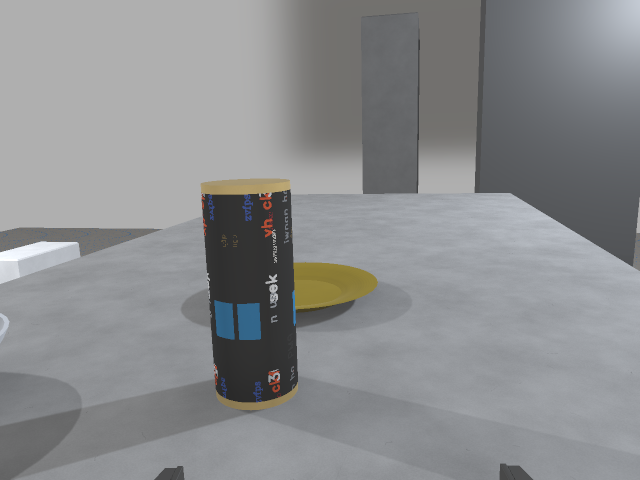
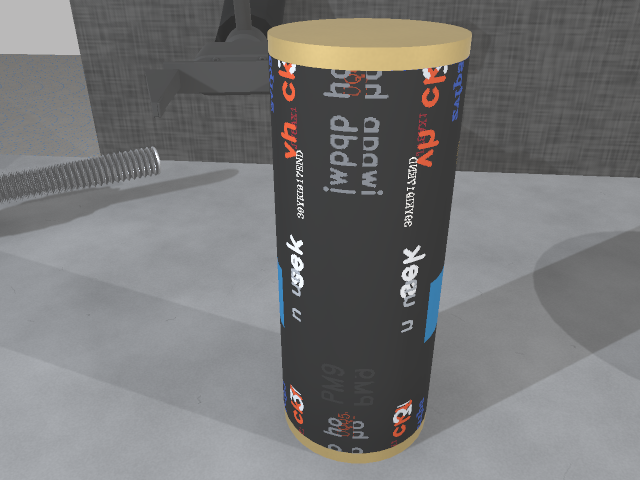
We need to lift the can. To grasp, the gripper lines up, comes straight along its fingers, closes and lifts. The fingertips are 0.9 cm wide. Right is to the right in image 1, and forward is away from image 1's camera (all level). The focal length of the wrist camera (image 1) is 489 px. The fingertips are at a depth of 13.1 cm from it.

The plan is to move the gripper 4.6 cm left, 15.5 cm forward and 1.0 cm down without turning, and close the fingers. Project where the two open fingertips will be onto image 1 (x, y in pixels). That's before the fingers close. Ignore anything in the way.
[179, 318] and [322, 315]

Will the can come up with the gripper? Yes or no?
No
